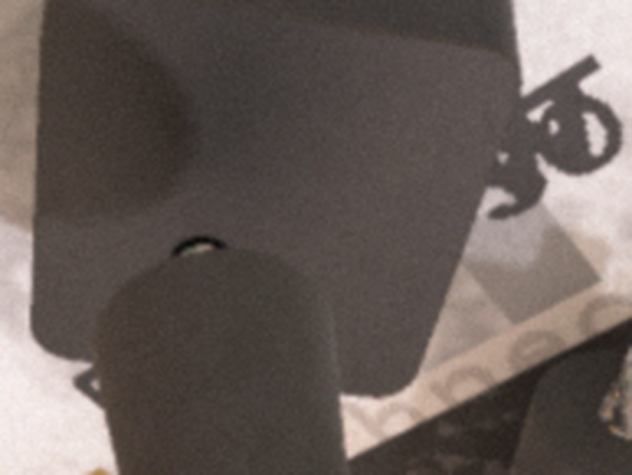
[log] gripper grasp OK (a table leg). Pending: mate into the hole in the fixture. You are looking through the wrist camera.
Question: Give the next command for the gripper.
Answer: Tilt the table leg's back end 9° left, pivoting on its tip. Move the table leg 6.3 mm away from the camera. Then slide it straight in.
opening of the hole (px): (202, 263)
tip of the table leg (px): (200, 271)
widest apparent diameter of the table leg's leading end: 66 px
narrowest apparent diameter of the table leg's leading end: 51 px
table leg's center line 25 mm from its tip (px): (227, 432)
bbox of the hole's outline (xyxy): [168, 235, 237, 290]
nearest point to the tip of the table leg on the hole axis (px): (199, 312)
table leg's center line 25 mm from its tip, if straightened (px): (190, 432)
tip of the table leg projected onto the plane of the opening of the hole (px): (203, 222)
